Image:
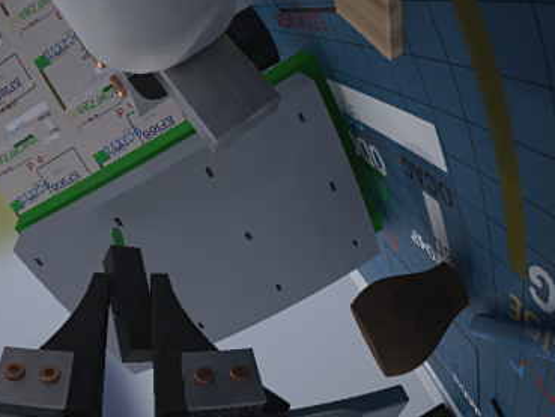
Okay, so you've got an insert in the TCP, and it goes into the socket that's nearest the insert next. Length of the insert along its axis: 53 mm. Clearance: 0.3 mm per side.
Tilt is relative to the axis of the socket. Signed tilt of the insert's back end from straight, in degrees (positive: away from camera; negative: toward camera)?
+13.4°
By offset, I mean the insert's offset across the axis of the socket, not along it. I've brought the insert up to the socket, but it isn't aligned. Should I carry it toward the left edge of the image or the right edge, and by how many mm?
The right edge, 0.9 mm
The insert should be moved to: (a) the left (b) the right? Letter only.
b
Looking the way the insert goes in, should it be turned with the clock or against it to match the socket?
With it
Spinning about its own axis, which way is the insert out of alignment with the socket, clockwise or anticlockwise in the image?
It's out anticlockwise.
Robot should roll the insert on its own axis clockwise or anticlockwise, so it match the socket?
clockwise
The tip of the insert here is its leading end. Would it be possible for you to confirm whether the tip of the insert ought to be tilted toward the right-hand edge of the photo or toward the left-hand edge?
It ought to be tilted toward the right-hand edge.
